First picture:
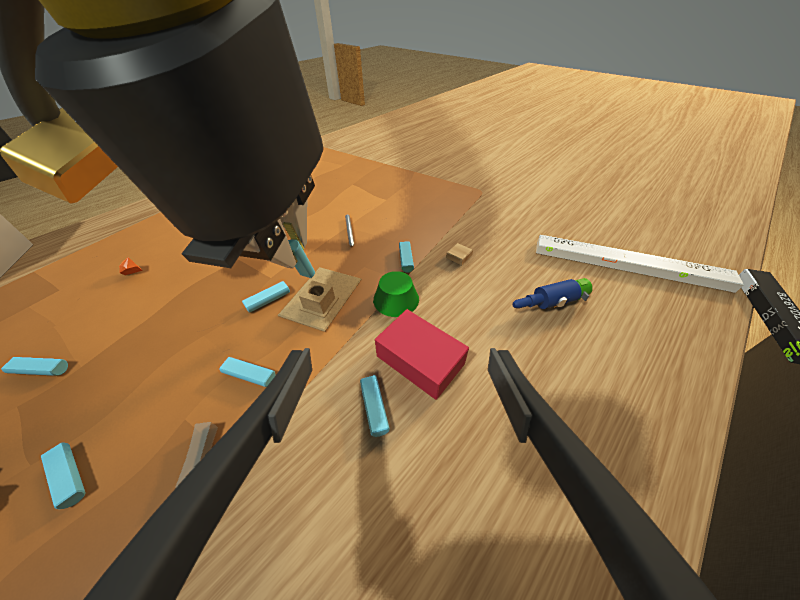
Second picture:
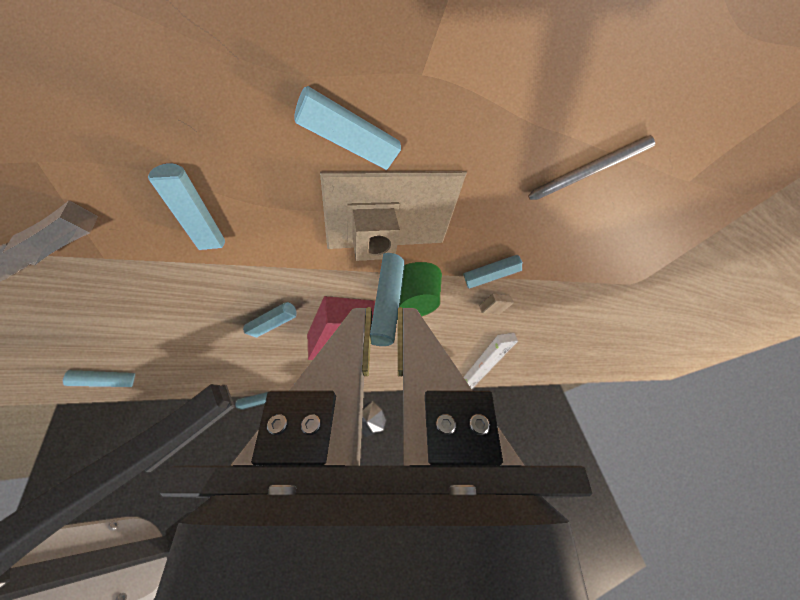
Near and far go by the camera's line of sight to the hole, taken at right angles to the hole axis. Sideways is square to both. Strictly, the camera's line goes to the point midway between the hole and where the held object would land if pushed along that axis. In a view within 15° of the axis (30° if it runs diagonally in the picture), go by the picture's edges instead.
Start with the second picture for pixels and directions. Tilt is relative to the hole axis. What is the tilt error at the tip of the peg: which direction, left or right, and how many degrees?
Right, 17.1°
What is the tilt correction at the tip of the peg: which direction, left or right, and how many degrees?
Left, 17.1°
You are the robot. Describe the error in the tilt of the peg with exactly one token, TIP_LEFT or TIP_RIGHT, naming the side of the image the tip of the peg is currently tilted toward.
TIP_RIGHT
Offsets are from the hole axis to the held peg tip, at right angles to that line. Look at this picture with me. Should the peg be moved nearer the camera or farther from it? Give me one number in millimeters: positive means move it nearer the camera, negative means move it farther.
-4.4 mm
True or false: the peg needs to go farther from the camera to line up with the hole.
True
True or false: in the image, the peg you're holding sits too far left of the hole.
False
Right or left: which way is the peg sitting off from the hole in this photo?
right
